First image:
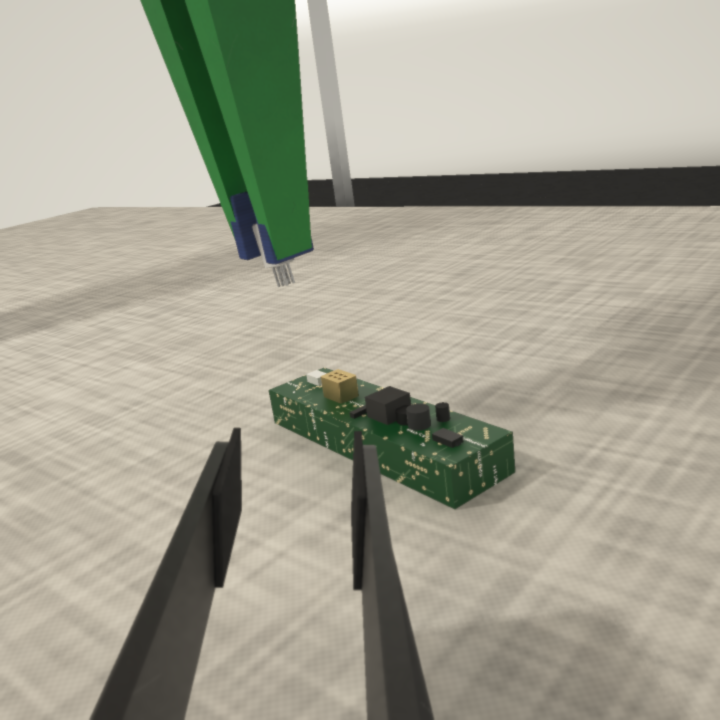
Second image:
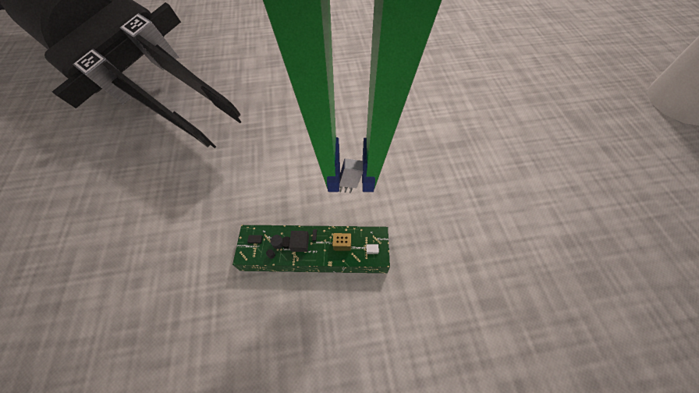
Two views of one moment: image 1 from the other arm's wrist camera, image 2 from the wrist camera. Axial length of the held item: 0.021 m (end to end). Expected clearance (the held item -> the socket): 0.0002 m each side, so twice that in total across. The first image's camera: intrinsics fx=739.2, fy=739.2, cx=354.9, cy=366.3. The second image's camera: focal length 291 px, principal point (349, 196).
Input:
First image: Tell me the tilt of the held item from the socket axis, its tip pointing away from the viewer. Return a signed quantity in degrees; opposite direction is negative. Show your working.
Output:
Tip at (286, 285)
10 mm back along its center line: (276, 254)
If it were straight, that would be at (281, 254)
The difference has a component of 1.0 px away from the viewer
At about 0.64 px/mm, that's 1.0 / 0.64 = 1.6 mm
Its rear end leans asin(1.6 / 10) = 9° that way, so its tip points toward the viewer
Answer: -9
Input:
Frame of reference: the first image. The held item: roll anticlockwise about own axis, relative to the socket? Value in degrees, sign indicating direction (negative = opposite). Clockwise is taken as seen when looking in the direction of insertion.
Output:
0
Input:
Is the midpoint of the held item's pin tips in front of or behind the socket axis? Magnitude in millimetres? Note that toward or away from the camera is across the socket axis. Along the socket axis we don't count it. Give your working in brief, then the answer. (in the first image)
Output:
The first image: tip at (286, 285), socket at (338, 375)
The second image: tip at (345, 189), socket at (341, 239)
Let g be the gap along the axis, d the offset away from the first image's camera, and s the offset to the right in the first image
s ≈ -12.0 mm
In the first image it looks 31.1 mm out along the axis: 0.93 g + 0.36 d + 0.01 s = 31.1
In the second image it looks 3.6 mm across the axis (right is positive): 0.78 d - 0.63 s = 3.6
Solving: g = 35.5 mm, d = -5.1 mm
Answer: 5.1 mm in front
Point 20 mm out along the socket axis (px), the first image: (329, 320)
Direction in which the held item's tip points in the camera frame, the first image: [0.28, 0.94, 0.21]
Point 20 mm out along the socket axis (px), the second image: (340, 225)
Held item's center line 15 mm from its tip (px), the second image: (351, 172)
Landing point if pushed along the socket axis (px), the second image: (346, 219)
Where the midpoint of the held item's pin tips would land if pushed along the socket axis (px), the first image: (304, 386)
